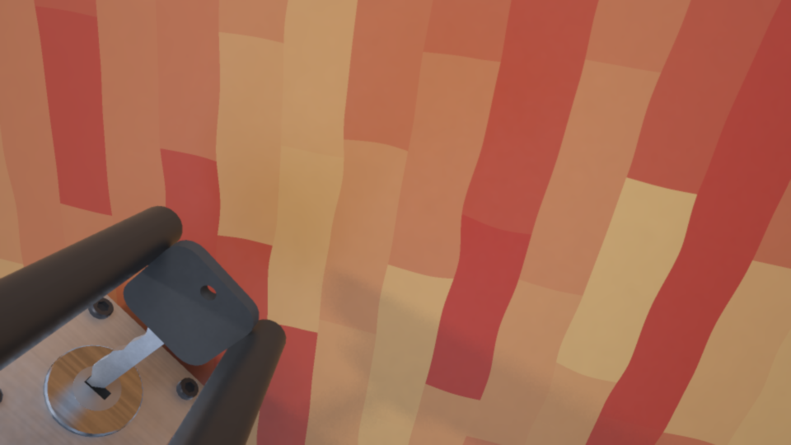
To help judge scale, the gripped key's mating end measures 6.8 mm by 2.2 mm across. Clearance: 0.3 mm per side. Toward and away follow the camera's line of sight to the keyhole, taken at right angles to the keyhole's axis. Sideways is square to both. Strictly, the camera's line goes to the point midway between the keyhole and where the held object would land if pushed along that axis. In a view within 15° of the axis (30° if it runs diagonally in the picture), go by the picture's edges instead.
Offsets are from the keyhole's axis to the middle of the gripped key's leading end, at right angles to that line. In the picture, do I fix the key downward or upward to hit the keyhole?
Fix it downward in the picture.

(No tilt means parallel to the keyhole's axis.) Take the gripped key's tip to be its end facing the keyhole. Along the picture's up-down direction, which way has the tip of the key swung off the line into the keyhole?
Upward
